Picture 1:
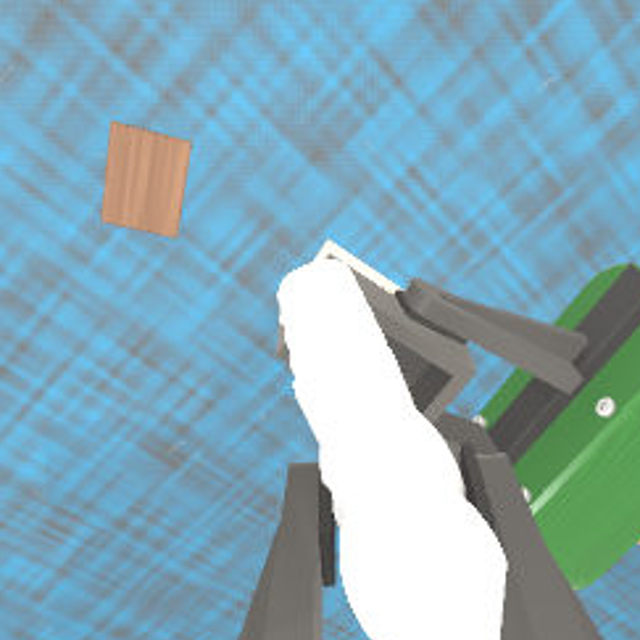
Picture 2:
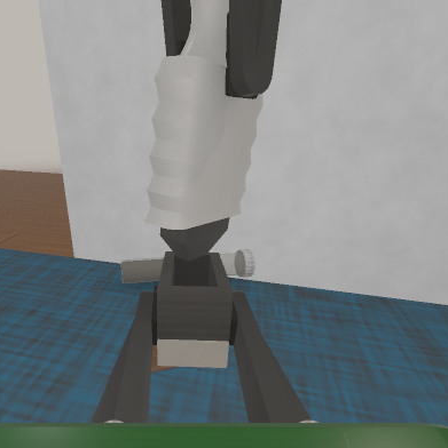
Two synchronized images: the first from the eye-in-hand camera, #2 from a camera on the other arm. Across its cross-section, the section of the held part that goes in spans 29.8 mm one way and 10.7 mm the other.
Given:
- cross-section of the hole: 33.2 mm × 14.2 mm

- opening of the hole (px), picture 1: (378, 364)
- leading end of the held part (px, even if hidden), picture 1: (343, 345)
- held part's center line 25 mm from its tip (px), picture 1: (361, 396)
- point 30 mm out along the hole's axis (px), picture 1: (390, 435)
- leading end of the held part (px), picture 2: (192, 255)
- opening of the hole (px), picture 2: (193, 268)
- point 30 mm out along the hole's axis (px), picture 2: (196, 179)
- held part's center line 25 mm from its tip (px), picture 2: (202, 188)
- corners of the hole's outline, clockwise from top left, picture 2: (174, 254), (209, 255), (218, 286), (170, 285)
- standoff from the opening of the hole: 1.7 mm
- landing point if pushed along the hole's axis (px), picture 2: (192, 259)
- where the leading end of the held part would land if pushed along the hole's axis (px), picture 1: (343, 342)
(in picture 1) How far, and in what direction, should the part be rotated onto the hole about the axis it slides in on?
34 degrees counterclockwise
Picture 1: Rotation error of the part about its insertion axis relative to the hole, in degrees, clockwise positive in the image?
+34
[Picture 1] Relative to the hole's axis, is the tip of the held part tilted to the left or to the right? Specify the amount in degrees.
6° left
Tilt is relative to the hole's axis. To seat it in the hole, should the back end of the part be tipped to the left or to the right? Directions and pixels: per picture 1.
left
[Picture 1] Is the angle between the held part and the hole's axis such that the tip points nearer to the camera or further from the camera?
further
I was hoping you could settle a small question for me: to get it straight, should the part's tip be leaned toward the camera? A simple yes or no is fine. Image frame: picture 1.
Yes
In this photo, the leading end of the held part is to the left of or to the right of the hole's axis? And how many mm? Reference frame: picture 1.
7.2 mm left
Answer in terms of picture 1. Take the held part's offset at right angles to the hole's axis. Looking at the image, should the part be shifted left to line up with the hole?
No
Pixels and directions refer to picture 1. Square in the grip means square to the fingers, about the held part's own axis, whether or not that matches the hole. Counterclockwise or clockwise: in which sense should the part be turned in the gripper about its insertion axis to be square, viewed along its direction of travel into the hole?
Clockwise
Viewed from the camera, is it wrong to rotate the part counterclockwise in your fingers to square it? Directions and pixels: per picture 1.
Yes
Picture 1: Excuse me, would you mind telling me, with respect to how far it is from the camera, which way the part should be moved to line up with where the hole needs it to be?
Farther from the camera
